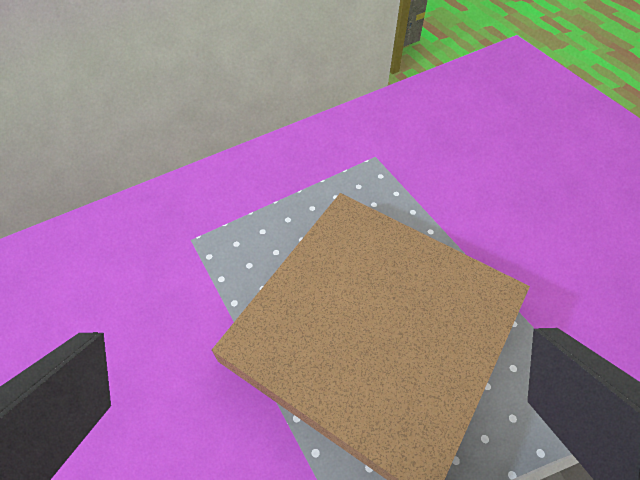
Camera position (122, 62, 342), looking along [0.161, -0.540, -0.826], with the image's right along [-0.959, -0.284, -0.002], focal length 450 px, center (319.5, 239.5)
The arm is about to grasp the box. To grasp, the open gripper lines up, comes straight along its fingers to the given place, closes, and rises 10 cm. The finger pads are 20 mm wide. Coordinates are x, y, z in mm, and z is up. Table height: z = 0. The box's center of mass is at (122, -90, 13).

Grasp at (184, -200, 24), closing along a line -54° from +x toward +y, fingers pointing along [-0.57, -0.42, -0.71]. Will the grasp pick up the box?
No.
